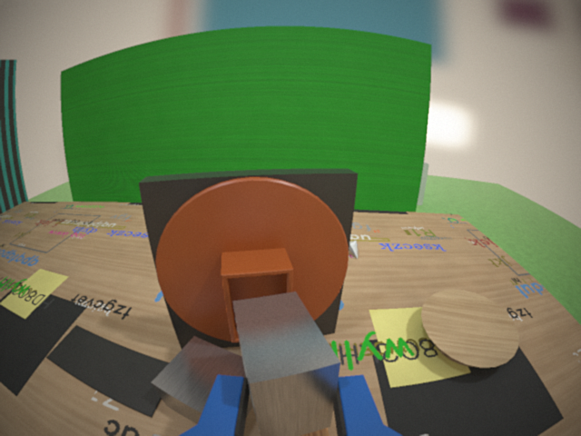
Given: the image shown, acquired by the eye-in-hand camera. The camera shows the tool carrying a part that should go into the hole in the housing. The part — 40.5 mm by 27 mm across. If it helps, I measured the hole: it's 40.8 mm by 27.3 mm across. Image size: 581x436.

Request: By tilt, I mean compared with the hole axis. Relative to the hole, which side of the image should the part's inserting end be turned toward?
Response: Right
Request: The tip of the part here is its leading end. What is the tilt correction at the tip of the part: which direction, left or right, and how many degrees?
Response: Right, 4.8°
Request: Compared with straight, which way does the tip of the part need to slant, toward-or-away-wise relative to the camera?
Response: Toward the camera
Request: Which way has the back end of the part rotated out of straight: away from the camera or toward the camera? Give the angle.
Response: Toward the camera, 7.4°
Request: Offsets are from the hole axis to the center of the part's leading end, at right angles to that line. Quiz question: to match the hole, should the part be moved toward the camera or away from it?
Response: Toward it
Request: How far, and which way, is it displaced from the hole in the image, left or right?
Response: 1.8 mm right
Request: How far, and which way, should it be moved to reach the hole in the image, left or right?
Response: 1.8 mm left
